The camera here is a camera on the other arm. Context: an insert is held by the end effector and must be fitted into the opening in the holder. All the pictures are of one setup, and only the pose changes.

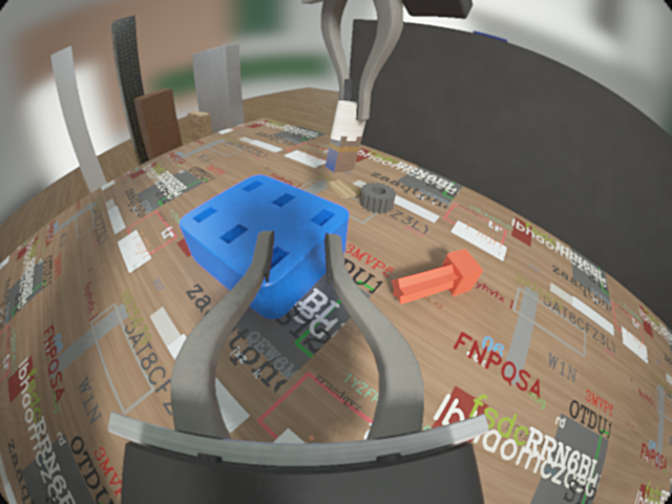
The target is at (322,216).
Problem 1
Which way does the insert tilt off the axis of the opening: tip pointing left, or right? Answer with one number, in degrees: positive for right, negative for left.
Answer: -8
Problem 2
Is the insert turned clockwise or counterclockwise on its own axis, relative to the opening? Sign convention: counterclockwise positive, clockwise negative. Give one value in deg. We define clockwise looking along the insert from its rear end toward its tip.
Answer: -18
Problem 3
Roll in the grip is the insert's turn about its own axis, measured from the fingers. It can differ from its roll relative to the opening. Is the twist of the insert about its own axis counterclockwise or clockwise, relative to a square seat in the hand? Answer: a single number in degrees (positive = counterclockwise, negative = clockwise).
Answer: 0
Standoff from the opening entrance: 29.8 mm

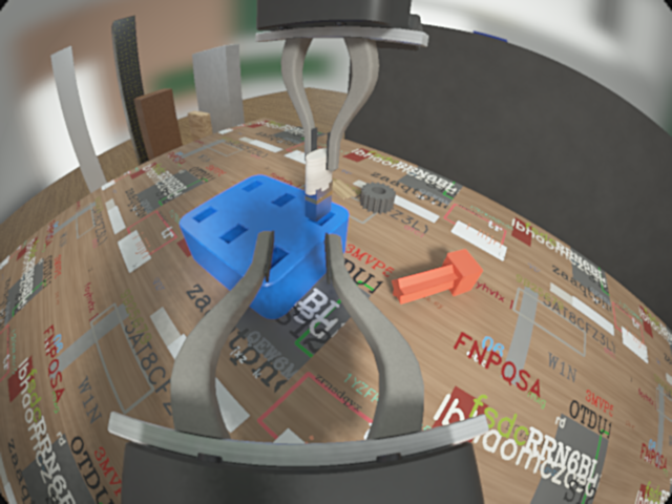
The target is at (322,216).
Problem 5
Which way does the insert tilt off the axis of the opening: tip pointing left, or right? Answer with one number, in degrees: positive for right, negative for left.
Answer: -1
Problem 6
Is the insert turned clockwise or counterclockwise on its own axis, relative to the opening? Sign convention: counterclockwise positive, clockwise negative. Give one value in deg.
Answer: 0
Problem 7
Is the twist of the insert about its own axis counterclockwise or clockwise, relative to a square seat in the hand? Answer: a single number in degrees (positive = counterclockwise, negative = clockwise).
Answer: 0
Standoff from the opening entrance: 0.4 mm

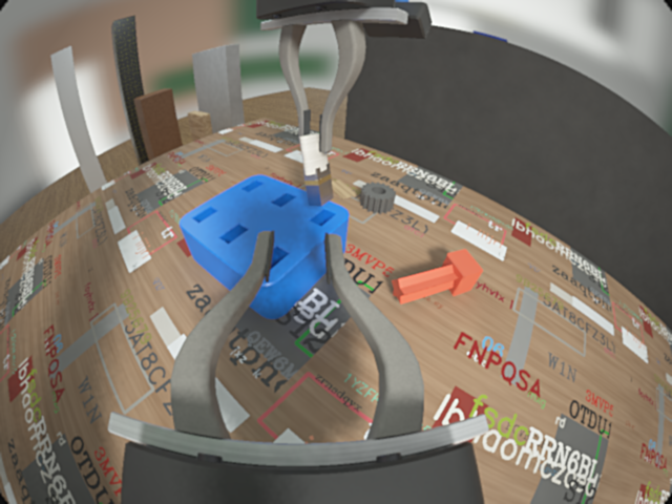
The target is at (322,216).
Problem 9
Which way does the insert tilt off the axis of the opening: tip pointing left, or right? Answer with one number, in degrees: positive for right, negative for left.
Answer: 9
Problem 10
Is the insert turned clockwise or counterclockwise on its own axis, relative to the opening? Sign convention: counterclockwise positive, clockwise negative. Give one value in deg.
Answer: 8
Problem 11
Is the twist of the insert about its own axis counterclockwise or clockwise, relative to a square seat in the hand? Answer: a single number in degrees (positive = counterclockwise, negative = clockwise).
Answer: 17
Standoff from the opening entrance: 10.8 mm

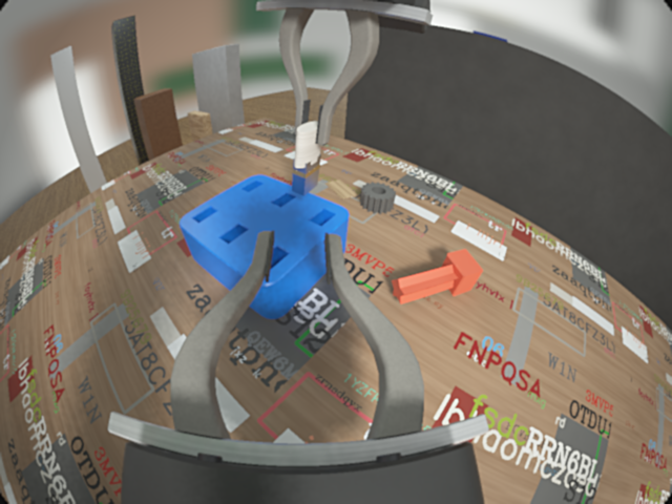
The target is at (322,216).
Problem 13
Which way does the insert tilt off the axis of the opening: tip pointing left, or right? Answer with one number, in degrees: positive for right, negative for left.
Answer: -5
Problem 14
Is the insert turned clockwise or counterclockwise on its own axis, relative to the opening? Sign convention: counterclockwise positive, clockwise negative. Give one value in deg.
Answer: 6
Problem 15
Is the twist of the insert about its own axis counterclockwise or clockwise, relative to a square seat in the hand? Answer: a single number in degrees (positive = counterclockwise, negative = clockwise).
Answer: 7
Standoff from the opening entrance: 16.7 mm

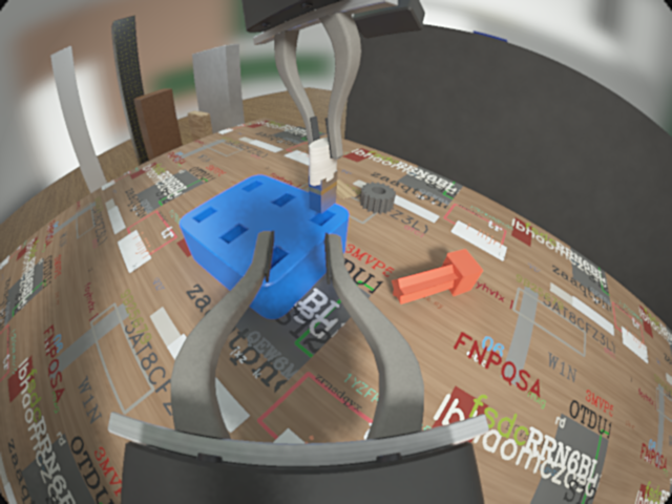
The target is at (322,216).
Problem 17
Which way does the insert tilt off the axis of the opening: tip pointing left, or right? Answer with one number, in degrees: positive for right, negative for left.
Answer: 0
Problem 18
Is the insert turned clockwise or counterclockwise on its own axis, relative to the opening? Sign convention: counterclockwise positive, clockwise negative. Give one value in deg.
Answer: 0
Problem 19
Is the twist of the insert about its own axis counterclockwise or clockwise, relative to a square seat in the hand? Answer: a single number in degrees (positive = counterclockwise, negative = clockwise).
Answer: 11
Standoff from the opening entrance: 8.8 mm

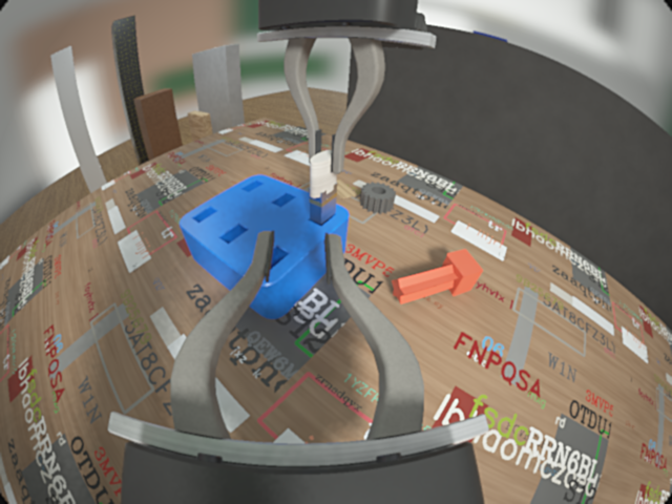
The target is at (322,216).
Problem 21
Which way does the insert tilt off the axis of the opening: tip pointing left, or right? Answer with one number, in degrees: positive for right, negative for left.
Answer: 0
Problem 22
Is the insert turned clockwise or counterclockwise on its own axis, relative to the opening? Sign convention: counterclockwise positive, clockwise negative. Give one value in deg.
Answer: 0
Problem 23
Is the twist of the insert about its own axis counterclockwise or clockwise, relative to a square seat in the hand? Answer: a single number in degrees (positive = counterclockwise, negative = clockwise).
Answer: 0
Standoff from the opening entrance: 0.2 mm

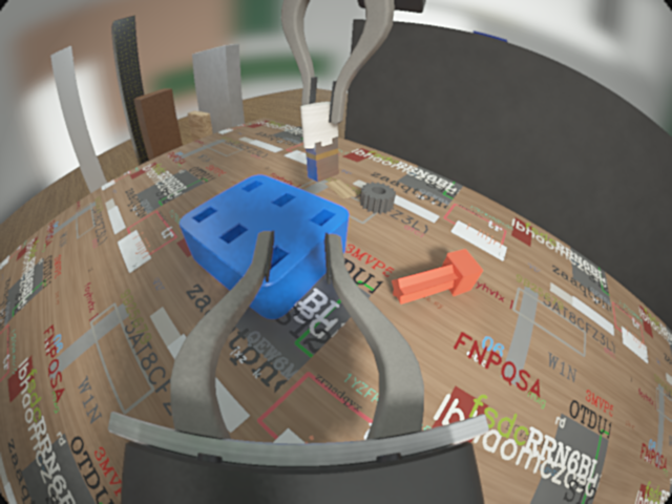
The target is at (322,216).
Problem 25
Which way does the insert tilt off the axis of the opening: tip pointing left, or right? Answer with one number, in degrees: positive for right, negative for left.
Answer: 5
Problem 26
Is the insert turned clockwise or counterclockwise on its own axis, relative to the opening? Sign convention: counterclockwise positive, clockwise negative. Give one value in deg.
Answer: -14
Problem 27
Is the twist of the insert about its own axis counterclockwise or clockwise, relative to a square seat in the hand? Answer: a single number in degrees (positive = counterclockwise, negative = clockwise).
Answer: -18
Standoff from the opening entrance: 30.6 mm
